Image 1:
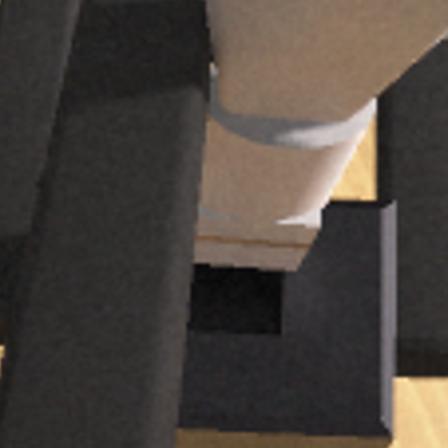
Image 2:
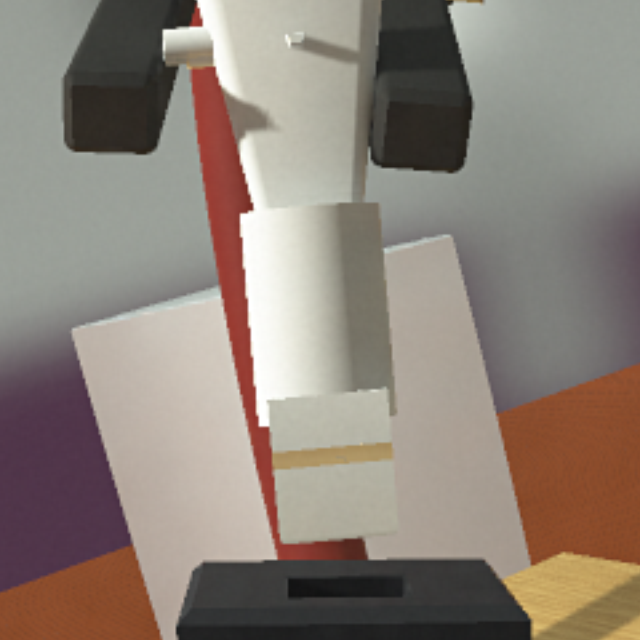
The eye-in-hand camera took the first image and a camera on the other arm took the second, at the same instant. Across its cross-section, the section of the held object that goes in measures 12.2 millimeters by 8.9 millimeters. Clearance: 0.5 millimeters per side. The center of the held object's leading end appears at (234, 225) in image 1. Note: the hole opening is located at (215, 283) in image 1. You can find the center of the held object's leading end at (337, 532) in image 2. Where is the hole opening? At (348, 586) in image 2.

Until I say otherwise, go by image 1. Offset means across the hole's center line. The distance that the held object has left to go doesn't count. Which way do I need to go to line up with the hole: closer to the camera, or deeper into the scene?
Closer to the camera.

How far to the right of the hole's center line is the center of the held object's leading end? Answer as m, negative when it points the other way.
0.0010

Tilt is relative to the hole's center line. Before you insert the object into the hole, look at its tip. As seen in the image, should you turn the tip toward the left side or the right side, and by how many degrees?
The right side, 5 degrees

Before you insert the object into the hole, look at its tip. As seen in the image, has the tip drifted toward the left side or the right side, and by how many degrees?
The left side, 5 degrees
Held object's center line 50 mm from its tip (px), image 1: (321, 18)
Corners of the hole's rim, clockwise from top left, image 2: (287, 576), (403, 575), (412, 596), (288, 597)
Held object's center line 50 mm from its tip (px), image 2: (296, 61)
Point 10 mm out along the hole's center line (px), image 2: (348, 496)
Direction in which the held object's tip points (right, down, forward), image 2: [0.09, 0.98, 0.16]
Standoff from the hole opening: 0.0068 m
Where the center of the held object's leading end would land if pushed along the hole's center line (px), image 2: (337, 594)
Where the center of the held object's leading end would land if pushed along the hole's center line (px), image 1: (230, 246)

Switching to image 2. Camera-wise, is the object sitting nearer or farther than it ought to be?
nearer

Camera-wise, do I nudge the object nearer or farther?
farther
